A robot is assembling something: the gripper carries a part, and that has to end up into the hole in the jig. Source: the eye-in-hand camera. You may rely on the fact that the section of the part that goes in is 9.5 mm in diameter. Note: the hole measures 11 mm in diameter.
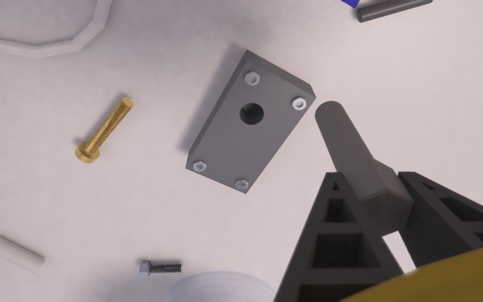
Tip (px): (329, 114)
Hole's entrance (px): (251, 114)
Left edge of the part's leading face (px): (314, 118)
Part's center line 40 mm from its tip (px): (367, 191)
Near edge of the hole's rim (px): (248, 103)
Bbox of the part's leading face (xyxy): [314, 100, 344, 127]
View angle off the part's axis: 29 degrees
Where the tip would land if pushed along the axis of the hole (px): (309, 72)
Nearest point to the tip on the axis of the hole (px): (255, 163)

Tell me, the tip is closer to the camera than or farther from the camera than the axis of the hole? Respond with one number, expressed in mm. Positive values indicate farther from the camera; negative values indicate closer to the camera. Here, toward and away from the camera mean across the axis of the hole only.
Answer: -12

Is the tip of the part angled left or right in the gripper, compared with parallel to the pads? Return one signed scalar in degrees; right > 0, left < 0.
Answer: 0

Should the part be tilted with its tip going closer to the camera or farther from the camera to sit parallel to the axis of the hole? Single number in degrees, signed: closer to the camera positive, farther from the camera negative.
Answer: 2

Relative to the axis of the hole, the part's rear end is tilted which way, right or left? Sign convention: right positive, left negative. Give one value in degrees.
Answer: 0
